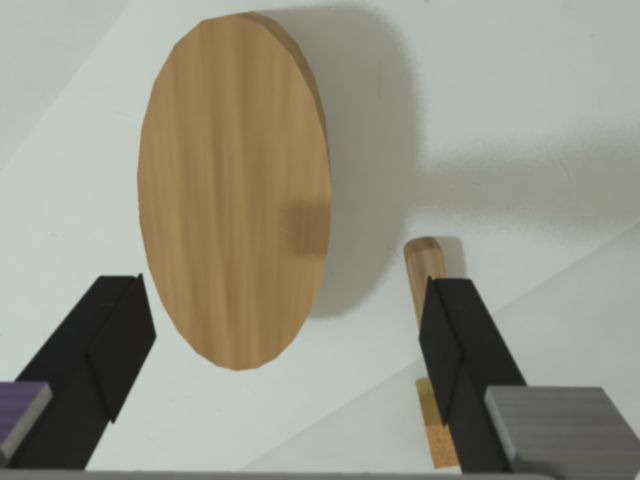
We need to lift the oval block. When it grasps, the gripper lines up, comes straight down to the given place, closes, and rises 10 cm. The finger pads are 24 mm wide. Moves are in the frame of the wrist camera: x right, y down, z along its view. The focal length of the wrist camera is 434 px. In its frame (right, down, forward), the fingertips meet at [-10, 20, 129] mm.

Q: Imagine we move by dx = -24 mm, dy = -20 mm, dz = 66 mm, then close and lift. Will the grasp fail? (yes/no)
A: no

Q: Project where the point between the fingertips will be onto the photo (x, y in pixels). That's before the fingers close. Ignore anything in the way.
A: [245, 240]

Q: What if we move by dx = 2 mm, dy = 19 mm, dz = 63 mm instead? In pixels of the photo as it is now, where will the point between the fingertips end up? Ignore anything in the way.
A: [300, 327]

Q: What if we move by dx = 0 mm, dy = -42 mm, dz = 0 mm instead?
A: [286, 166]
